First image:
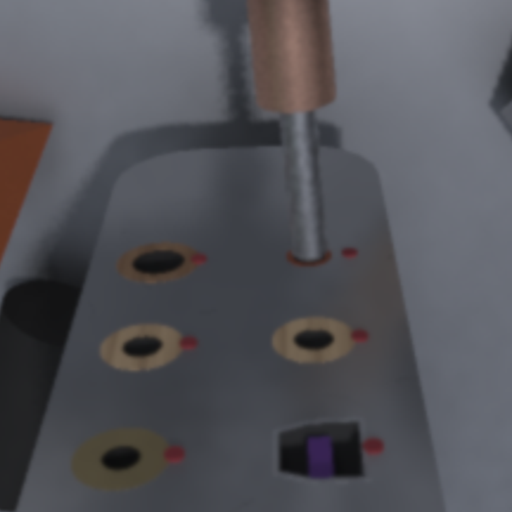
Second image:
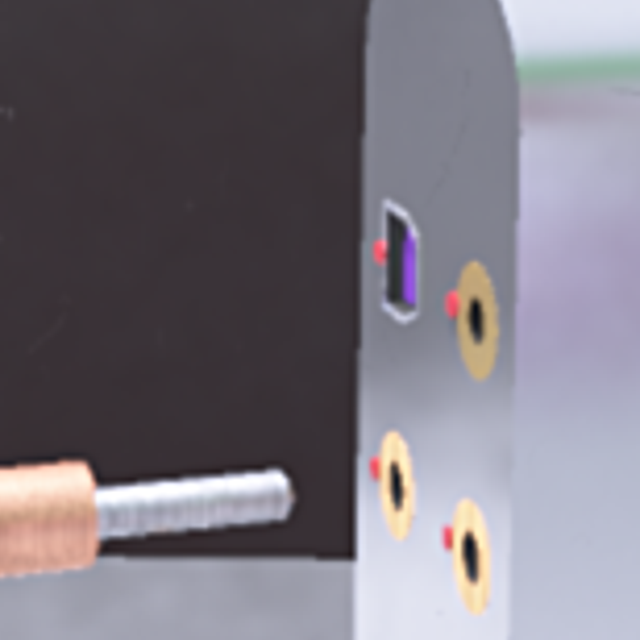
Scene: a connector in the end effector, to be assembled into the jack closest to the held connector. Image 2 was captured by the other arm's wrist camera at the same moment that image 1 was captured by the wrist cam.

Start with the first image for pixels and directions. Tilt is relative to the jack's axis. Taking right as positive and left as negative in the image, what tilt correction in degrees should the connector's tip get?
-3°
